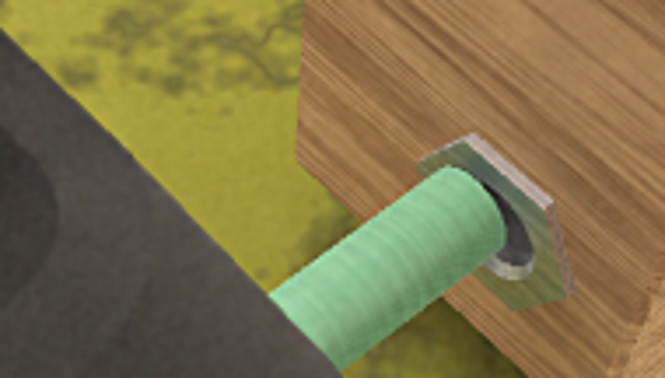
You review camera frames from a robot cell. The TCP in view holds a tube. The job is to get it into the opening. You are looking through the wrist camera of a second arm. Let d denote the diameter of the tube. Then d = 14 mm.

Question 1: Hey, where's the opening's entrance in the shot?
(489, 229)
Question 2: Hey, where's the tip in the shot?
(469, 210)
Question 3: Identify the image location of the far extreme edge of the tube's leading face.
(450, 224)
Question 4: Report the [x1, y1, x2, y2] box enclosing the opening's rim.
[452, 185, 526, 272]
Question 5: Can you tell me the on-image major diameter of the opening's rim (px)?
102 px
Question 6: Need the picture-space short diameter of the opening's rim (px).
50 px
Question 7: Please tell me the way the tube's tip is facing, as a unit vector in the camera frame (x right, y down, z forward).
[0.76, -0.56, 0.32]
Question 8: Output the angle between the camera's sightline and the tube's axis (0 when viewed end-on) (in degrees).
61°
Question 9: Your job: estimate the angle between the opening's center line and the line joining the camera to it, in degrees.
61°
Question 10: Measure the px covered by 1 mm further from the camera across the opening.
3.5
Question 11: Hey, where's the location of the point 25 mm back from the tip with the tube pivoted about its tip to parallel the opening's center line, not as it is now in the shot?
(335, 310)
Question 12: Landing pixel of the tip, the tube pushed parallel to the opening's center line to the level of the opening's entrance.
(476, 204)
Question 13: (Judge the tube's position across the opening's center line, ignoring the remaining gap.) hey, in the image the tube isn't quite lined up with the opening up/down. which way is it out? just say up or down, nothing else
up
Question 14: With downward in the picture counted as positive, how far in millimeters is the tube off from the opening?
-3.8 mm
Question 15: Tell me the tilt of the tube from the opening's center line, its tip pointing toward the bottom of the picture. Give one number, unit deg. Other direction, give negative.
0
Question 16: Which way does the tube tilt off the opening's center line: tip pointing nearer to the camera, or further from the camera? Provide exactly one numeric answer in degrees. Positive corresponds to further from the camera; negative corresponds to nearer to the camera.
0
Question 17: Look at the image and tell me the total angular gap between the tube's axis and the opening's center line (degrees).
0°
